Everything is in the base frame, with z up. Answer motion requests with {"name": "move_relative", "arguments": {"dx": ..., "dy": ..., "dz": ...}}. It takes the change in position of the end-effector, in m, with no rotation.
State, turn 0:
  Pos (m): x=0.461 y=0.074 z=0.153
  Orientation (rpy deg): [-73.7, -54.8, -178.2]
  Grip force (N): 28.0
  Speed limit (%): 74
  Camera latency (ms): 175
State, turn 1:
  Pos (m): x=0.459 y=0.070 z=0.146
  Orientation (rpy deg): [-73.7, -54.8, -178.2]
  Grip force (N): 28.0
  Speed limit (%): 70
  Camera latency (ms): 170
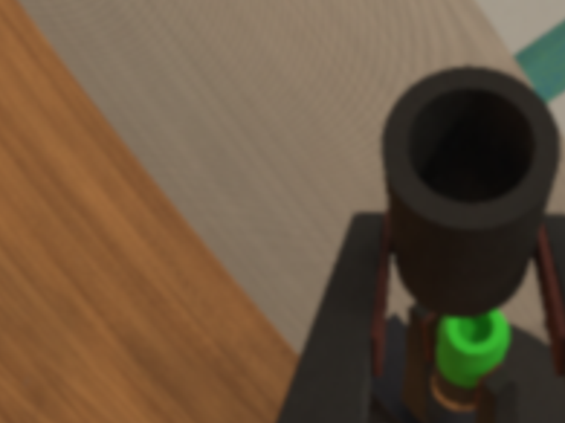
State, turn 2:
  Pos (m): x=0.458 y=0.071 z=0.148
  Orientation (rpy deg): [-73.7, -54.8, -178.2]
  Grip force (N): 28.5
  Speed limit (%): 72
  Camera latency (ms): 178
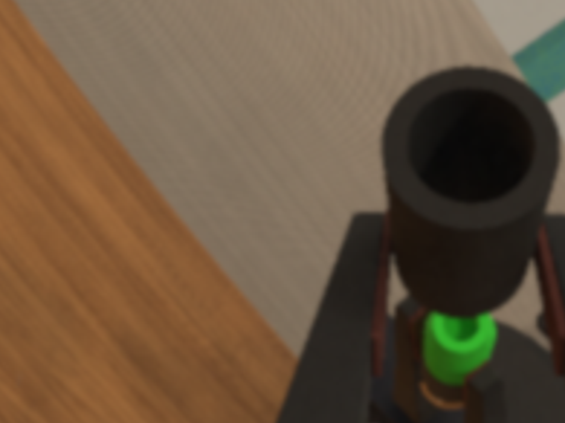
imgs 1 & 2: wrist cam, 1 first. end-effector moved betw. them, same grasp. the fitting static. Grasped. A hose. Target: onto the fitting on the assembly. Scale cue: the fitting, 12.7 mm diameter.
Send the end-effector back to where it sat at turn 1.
{"name": "move_relative", "arguments": {"dx": 0.001, "dy": -0.001, "dz": -0.002}}

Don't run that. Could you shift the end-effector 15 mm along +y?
{"name": "move_relative", "arguments": {"dx": 0.000, "dy": 0.015, "dz": 0.000}}
